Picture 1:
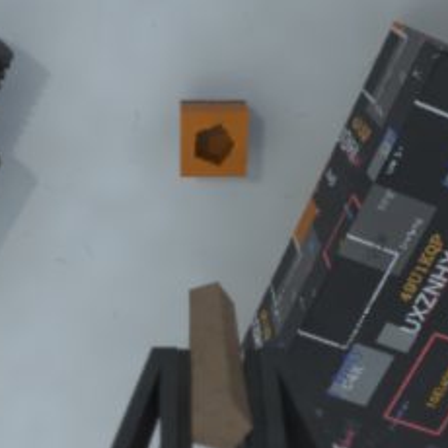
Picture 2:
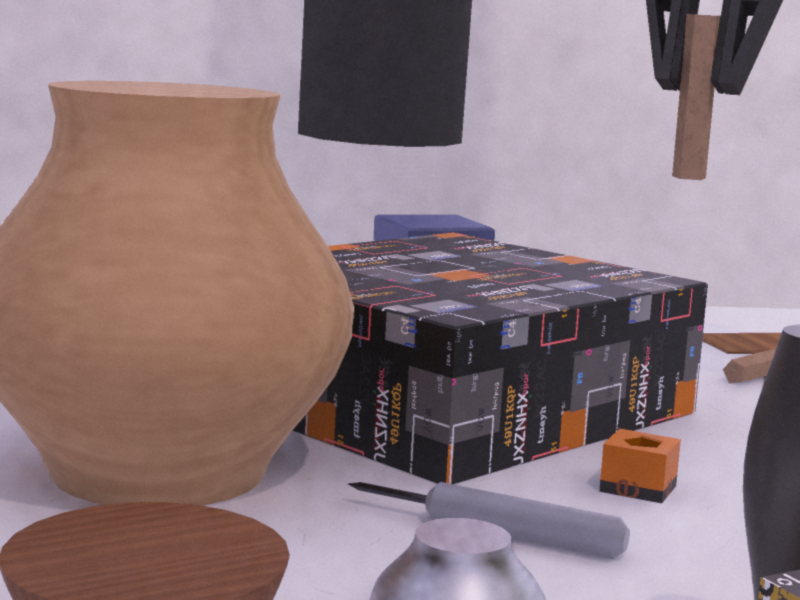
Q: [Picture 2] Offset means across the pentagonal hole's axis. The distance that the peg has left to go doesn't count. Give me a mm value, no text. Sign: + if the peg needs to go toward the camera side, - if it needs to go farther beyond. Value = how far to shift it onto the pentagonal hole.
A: 8.5
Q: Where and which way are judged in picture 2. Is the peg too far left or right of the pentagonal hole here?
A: right
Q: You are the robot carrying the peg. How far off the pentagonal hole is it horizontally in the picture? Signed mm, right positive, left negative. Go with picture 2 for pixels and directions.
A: +5.2 mm
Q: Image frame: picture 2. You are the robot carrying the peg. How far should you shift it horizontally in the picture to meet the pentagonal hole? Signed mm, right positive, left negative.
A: -5.2 mm
